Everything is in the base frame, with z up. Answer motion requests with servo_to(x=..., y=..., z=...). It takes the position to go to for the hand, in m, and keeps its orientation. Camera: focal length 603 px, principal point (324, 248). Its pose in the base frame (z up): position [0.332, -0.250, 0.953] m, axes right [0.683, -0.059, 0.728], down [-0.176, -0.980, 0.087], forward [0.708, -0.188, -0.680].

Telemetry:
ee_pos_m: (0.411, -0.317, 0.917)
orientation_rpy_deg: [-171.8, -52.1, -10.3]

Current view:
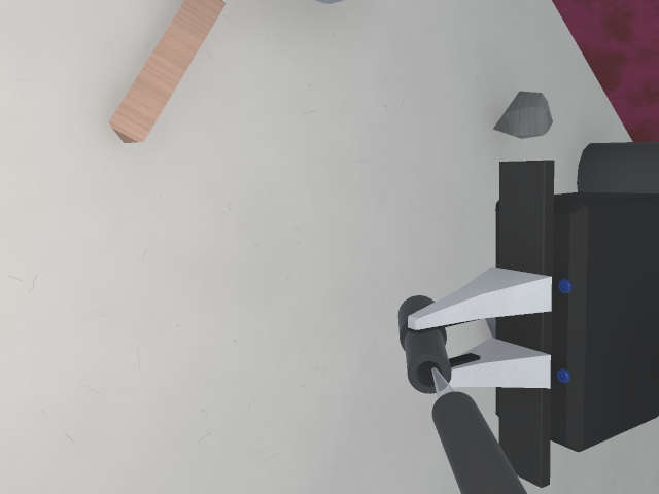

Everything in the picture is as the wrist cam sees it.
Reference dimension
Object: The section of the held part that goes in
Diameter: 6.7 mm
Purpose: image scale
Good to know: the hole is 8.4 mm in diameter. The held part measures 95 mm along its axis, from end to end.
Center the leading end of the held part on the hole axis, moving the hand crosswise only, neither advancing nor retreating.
servo_to(x=0.411, y=-0.323, z=0.916)
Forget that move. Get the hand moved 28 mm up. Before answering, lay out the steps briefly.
Now at (0.411, -0.317, 0.917)
Move by (0.000, 0.000, 0.028)
x: 0.411 + 0.000 = 0.411
y: -0.317 + 0.000 = -0.317
z: 0.917 + 0.028 = 0.945
=> servo_to(x=0.411, y=-0.317, z=0.945)
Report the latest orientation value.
[-171.8, -52.1, -10.3]
